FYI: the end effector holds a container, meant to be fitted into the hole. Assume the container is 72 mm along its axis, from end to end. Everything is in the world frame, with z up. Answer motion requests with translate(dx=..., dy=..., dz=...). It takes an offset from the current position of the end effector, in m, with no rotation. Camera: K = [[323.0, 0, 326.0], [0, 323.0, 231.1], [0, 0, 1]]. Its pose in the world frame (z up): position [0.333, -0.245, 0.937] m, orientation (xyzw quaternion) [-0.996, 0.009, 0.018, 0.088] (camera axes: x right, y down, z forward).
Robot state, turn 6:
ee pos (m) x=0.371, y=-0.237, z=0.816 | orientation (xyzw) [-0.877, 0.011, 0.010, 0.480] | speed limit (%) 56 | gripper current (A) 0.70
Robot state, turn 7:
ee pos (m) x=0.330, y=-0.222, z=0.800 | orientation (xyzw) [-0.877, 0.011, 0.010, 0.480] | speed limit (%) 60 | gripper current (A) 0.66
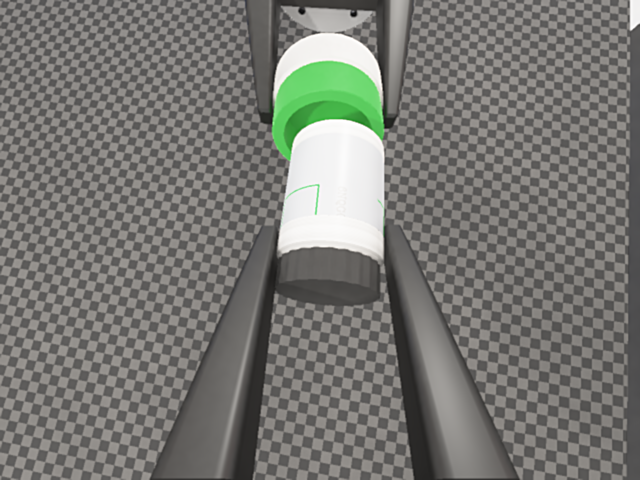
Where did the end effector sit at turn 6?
x=0.371, y=-0.237, z=0.816
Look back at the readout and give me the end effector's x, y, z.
x=0.330, y=-0.222, z=0.800
